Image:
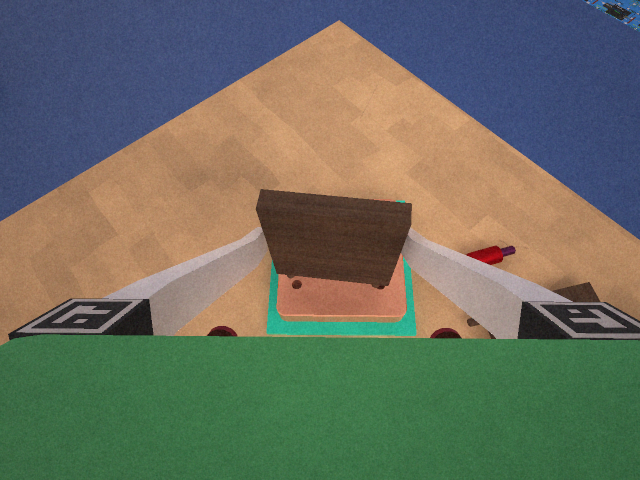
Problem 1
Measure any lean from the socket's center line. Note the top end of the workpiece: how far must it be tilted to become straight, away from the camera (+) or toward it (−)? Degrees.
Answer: -2°
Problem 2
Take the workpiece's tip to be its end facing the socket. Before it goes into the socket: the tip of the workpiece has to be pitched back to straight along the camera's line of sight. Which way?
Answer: Away from the lens
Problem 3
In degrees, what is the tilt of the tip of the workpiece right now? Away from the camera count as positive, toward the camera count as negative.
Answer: -2°
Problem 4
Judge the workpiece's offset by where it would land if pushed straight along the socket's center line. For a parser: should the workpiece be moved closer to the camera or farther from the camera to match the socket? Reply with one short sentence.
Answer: It should be moved closer to the camera.
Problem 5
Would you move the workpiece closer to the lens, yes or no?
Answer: Yes
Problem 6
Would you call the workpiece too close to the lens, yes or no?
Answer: No
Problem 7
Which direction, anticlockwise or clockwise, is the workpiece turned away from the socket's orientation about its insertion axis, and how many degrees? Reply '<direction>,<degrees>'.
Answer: clockwise,6
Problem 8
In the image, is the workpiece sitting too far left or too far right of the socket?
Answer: Left
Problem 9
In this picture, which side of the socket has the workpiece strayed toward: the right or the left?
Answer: It has strayed toward the left.
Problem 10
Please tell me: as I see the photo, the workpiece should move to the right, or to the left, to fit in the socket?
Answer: To the right
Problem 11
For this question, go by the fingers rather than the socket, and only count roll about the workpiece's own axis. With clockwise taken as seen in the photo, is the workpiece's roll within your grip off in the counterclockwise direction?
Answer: No
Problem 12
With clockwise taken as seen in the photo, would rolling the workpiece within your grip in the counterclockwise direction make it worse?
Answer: No
